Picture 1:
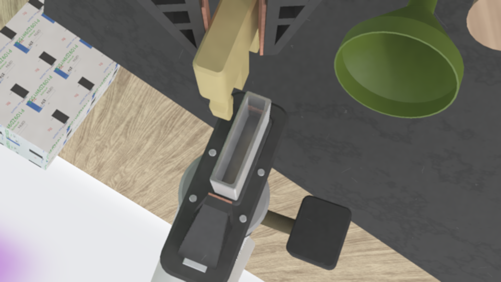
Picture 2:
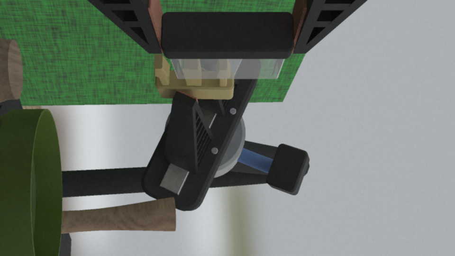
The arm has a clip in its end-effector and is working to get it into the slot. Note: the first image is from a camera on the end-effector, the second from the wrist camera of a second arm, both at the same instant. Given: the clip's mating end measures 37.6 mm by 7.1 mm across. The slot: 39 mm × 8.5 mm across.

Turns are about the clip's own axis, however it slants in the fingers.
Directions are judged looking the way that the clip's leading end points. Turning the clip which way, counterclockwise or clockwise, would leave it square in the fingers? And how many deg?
24° counterclockwise
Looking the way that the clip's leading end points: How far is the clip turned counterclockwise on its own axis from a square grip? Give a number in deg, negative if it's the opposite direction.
-24
